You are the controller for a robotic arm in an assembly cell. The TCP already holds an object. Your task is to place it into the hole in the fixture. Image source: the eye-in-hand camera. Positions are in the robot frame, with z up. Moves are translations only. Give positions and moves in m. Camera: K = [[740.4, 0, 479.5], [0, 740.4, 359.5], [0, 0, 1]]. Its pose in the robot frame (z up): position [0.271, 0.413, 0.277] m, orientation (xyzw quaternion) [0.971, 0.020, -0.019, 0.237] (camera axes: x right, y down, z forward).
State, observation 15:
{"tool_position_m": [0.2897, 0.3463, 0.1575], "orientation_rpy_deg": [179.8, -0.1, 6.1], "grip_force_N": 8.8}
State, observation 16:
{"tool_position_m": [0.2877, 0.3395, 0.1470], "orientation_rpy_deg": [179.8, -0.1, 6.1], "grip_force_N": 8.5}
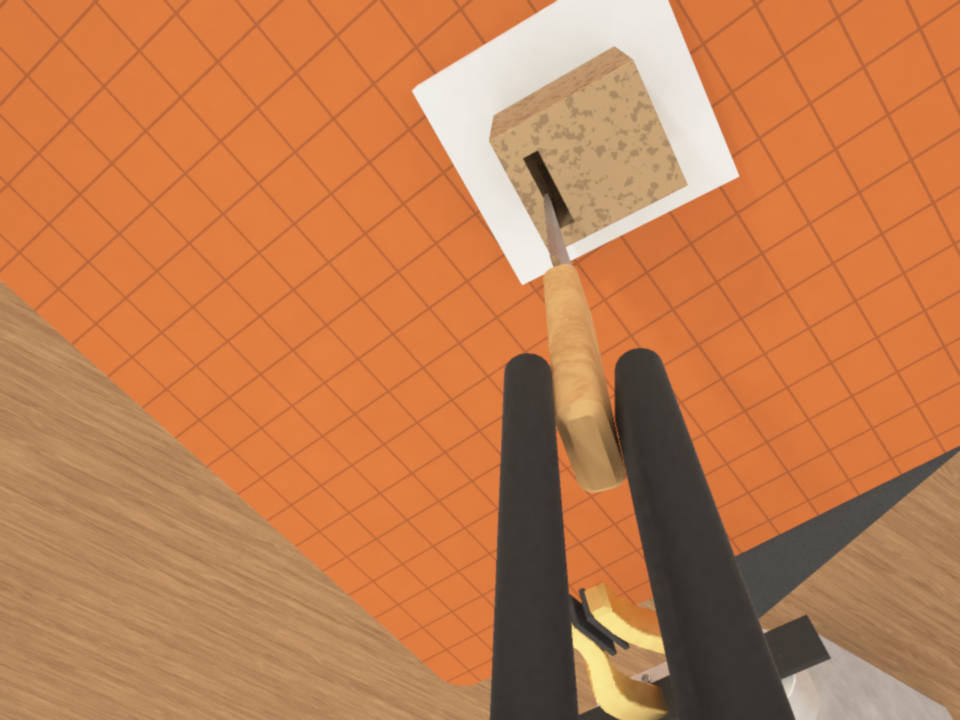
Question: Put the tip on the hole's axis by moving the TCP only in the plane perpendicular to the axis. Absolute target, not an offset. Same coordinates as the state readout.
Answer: [0.2845, 0.3500, 0.1470]

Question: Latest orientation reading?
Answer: [179.8, -0.1, 6.1]

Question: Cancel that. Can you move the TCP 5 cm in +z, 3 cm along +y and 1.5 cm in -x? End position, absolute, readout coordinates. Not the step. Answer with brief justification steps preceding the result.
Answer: Now at [0.2877, 0.3395, 0.1470]
Move by [-0.0150, 0.0300, 0.0500]
x: 0.2877 - 0.0150 = 0.2727
y: 0.3395 + 0.0300 = 0.3695
z: 0.1470 + 0.0500 = 0.1970
So: [0.2727, 0.3695, 0.1970]
